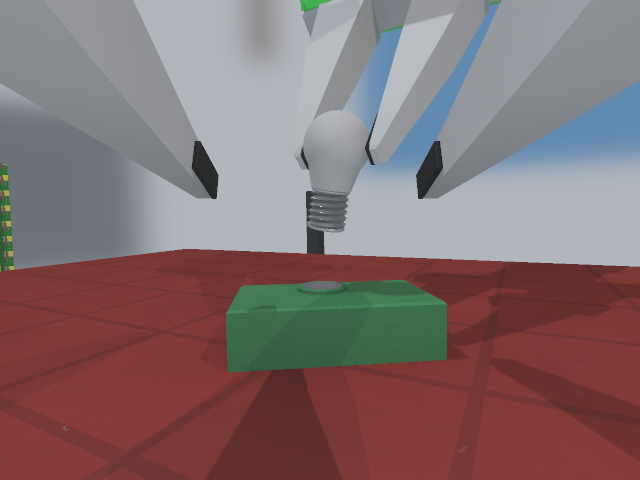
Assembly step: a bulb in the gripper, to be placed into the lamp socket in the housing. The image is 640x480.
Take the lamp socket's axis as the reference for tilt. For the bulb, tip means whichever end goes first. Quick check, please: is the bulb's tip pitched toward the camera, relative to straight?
No
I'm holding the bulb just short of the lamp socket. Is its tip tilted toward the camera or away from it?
Away from the camera.
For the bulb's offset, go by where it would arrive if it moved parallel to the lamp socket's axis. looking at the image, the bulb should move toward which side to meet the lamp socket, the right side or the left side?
the left side
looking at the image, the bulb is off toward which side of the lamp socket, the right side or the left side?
the right side
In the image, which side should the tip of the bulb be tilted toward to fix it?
Right
